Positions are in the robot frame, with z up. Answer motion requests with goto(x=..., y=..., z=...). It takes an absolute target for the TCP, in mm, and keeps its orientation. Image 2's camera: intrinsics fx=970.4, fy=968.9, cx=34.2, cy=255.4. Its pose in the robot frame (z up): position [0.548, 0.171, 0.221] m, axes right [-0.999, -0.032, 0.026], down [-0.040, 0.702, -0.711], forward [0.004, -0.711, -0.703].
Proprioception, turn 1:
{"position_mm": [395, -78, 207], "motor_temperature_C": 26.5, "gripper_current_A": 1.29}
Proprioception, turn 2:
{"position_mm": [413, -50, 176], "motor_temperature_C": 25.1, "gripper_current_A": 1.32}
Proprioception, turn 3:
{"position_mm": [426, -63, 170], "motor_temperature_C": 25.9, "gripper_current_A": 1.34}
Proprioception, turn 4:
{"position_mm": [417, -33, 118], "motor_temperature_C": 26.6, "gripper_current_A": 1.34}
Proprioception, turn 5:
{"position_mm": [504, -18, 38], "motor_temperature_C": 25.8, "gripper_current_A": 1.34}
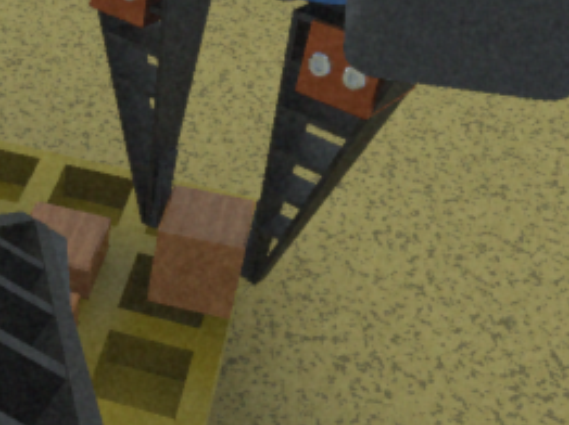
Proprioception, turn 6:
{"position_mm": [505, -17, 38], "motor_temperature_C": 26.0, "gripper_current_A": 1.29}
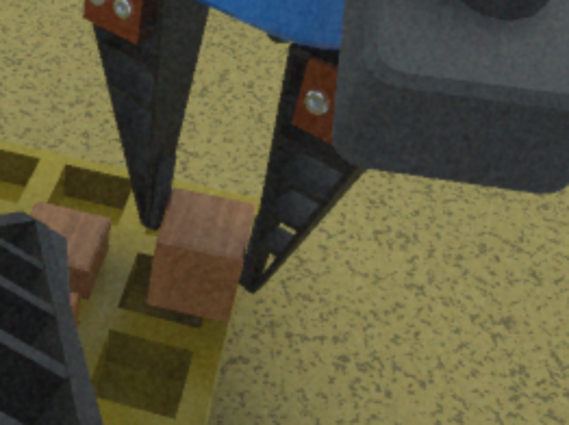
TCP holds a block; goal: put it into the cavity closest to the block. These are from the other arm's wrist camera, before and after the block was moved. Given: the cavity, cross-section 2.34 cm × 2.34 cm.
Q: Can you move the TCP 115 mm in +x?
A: goto(x=620, y=-17, z=38)
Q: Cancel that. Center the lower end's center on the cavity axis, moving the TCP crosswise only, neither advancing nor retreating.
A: goto(x=512, y=-18, z=38)
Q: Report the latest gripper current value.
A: 1.29 A
